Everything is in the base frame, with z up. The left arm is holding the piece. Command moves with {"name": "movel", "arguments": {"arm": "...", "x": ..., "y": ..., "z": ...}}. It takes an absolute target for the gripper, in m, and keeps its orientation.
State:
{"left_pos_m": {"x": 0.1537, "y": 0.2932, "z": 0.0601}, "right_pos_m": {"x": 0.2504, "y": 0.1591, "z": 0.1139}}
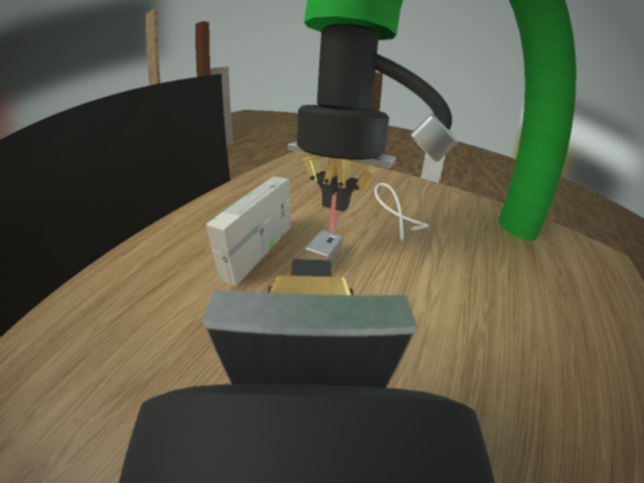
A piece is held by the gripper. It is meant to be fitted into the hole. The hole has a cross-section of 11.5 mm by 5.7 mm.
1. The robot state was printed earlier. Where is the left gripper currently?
{"x": 0.1537, "y": 0.2932, "z": 0.0601}
